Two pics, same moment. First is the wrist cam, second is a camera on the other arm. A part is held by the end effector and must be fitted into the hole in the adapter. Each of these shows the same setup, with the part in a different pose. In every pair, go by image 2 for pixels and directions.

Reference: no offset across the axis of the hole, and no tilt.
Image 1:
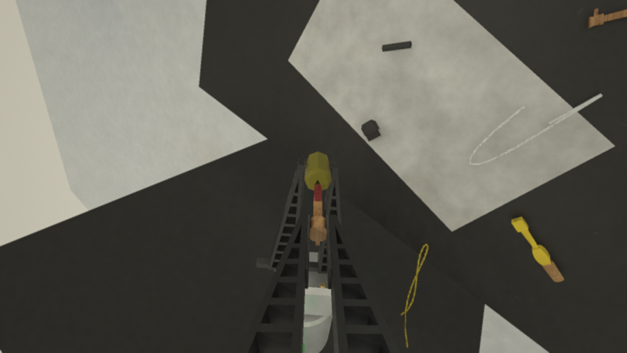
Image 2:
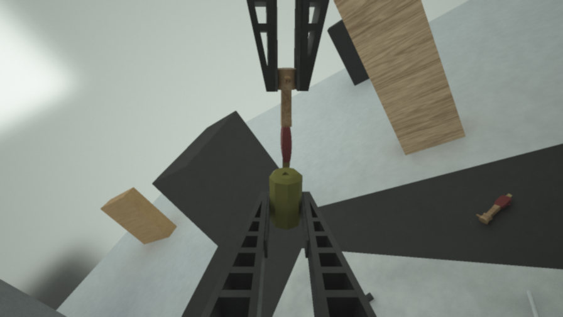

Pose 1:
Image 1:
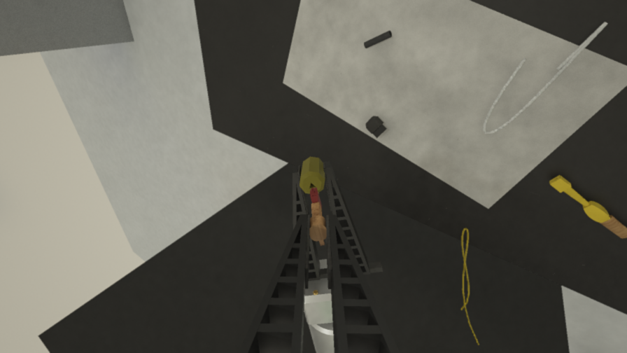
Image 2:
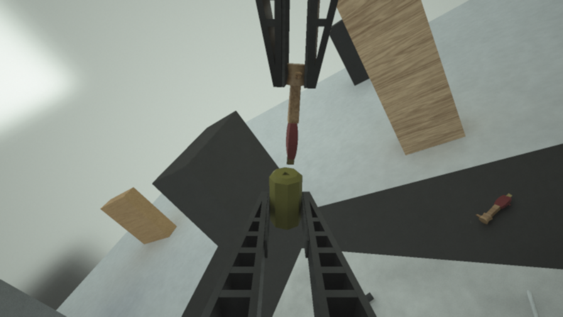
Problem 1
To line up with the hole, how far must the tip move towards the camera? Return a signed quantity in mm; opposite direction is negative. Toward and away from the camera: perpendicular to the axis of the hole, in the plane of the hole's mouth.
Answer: 0
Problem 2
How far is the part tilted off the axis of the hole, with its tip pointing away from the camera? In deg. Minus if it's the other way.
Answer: 0
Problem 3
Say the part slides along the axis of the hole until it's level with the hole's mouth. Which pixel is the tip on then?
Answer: [289, 174]
